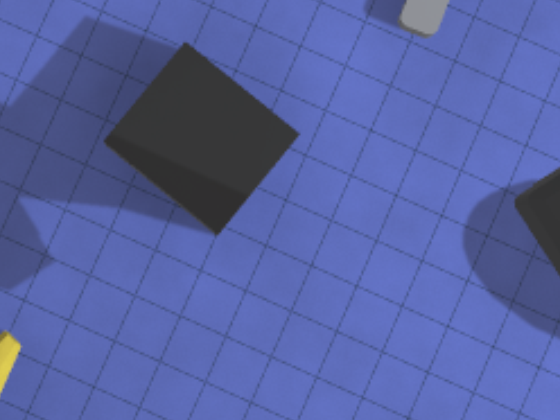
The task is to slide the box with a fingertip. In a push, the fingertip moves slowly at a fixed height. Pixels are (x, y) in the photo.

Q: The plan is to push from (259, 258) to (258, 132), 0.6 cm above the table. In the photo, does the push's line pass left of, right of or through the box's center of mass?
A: Right of it

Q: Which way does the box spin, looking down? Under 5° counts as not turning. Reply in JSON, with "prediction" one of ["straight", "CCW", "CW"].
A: {"prediction": "CCW"}
